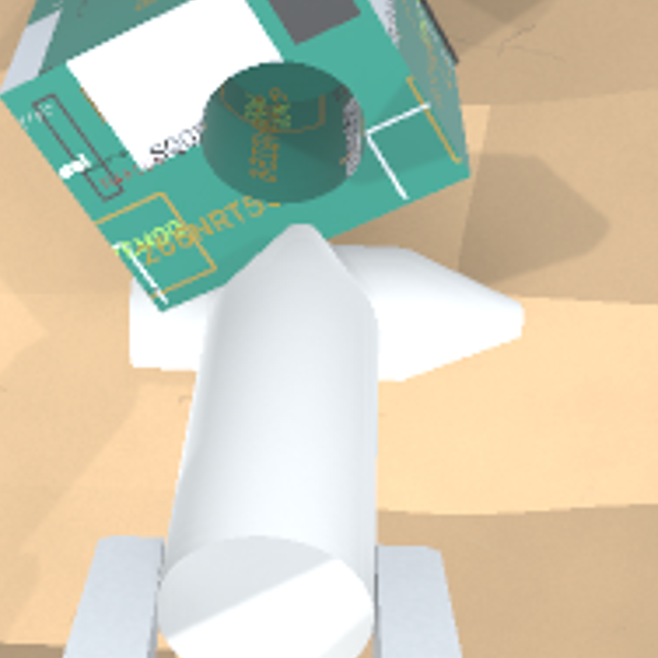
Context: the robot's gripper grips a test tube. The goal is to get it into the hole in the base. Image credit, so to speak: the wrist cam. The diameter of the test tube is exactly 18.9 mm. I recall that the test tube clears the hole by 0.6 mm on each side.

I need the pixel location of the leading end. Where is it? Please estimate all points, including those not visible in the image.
(301, 239)
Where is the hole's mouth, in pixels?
(283, 134)
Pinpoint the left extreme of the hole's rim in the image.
(199, 131)
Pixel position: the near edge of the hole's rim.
(285, 61)
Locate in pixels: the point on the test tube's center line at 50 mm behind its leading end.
(269, 568)
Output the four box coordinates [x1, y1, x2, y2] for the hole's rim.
[199, 61, 366, 203]
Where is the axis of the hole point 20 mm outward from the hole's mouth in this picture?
(277, 231)
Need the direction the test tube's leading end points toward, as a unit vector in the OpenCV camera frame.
[0.04, -0.48, 0.88]
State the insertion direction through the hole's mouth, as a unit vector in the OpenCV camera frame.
[-0.01, -0.48, 0.88]
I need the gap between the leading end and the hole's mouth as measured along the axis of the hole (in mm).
7 mm
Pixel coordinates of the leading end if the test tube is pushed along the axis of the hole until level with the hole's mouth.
(302, 208)
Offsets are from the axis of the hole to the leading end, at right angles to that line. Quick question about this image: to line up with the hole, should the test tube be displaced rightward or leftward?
It should be displaced leftward.
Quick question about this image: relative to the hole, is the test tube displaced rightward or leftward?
It's displaced rightward.
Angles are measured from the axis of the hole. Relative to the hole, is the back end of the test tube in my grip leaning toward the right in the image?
No
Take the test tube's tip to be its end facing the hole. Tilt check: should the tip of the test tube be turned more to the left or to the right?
left
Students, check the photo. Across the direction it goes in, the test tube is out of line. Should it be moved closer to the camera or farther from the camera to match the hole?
Closer
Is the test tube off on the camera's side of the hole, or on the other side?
the other side
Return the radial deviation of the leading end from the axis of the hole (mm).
11 mm
